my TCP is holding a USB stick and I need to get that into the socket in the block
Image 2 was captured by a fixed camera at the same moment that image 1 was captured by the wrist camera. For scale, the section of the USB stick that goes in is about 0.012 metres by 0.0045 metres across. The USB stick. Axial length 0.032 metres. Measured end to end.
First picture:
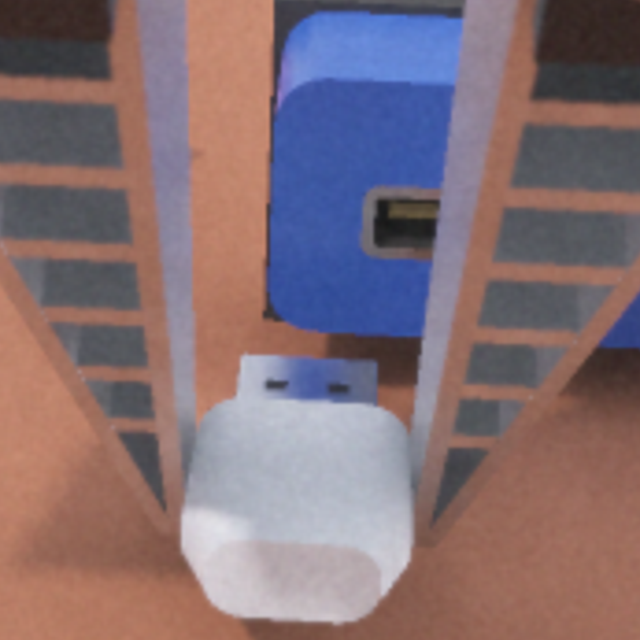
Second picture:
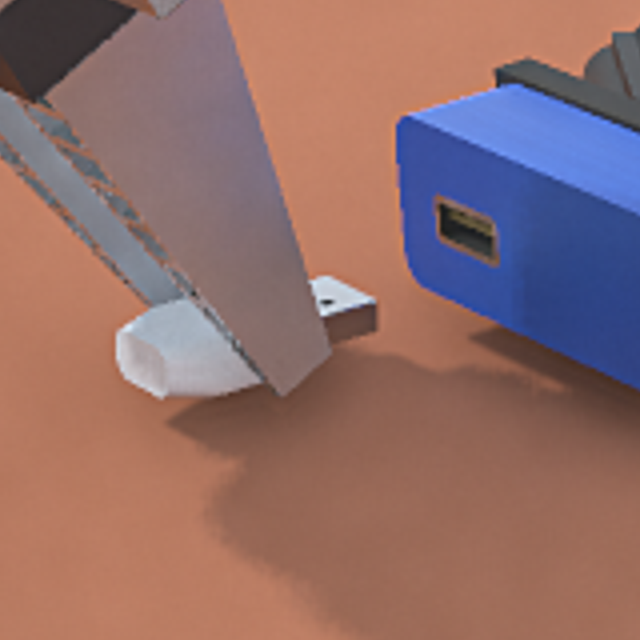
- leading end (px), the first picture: (308, 379)
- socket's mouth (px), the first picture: (442, 225)
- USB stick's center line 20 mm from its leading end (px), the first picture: (299, 497)
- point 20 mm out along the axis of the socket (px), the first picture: (449, 330)
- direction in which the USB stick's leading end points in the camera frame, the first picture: [0.06, -0.60, 0.80]
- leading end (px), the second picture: (353, 303)
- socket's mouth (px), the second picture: (466, 230)
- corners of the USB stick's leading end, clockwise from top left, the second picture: (327, 274), (377, 299), (379, 332), (329, 306)
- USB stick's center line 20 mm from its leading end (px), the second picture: (222, 340)
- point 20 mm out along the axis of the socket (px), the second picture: (336, 271)
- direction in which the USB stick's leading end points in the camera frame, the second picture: [0.82, -0.26, 0.50]
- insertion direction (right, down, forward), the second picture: [0.82, -0.29, 0.50]
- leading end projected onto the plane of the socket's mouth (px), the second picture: (424, 280)
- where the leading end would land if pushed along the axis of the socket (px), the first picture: (312, 320)
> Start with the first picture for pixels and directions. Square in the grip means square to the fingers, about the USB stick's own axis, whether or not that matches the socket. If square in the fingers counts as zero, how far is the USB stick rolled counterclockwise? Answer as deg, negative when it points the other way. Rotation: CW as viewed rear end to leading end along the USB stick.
0.0
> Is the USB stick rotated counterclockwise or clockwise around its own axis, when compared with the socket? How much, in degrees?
0.0°
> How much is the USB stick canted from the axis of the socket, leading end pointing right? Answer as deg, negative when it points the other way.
+0.3
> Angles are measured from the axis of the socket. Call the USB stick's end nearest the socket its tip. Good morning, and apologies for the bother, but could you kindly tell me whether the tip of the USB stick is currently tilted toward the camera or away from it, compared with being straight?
Away
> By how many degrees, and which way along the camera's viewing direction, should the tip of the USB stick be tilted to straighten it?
1.6° toward the camera
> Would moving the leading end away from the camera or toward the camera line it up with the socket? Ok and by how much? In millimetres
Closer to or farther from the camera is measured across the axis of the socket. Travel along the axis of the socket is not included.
toward, 9.3 mm
